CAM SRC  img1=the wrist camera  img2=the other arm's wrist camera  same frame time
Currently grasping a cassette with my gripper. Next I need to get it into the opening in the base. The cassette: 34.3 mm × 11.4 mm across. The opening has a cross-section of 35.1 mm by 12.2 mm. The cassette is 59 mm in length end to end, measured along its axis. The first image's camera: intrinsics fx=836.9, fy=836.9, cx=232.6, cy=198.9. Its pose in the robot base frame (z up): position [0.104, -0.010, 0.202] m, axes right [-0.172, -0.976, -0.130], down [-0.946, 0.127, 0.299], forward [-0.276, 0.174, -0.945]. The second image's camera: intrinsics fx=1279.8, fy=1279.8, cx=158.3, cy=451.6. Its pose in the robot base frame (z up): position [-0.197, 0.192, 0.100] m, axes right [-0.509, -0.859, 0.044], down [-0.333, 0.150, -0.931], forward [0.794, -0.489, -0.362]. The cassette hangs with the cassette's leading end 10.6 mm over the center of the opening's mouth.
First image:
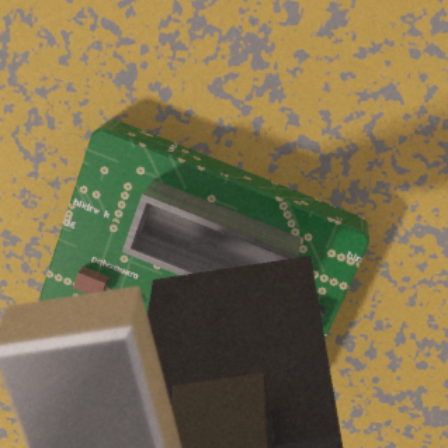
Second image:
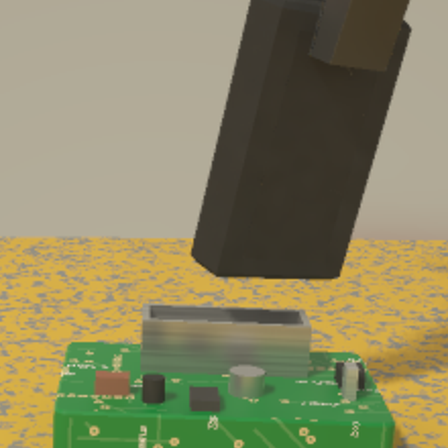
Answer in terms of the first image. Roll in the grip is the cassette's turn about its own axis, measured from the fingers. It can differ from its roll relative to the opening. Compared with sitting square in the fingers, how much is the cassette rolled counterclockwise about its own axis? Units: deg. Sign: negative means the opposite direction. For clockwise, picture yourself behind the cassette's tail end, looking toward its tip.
0

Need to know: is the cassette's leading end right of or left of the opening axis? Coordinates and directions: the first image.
Right

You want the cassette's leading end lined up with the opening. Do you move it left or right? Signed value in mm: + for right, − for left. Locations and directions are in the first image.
-8.3

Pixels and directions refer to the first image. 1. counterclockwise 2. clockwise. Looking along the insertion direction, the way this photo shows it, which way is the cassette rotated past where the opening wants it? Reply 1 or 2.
1

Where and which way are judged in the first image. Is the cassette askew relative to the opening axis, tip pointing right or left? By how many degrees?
Left, 10 deg

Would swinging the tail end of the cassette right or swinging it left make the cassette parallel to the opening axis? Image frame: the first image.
Left

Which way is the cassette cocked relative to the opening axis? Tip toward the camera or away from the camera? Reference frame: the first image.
Toward

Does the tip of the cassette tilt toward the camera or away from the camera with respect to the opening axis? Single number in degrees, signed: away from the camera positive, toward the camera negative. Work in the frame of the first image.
-5

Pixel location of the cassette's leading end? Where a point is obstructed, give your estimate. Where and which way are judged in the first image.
[235, 286]

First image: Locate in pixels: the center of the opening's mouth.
[208, 254]

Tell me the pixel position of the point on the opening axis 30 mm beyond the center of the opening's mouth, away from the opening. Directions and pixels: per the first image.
[184, 309]

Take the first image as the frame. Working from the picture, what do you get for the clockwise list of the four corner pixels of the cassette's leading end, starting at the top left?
[160, 280], [304, 258], [310, 292], [169, 313]

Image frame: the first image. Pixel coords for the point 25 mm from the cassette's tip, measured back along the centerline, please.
[236, 355]

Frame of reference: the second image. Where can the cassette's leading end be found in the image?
[264, 271]

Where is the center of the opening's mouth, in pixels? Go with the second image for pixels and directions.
[225, 314]

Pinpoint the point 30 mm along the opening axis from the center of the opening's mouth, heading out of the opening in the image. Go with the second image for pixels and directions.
[233, 183]

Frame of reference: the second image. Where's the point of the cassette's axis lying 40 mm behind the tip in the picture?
[311, 96]

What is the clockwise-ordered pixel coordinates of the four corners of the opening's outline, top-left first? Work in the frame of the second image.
[149, 305], [298, 311], [304, 325], [149, 318]

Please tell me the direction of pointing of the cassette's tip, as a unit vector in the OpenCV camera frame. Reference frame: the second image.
[-0.21, 0.88, 0.43]

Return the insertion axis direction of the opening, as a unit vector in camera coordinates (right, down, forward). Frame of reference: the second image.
[-0.04, 0.93, 0.36]

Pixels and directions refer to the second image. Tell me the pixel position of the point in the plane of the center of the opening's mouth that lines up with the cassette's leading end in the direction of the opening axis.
[261, 316]

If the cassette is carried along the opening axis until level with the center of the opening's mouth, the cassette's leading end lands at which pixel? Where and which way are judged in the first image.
[241, 268]
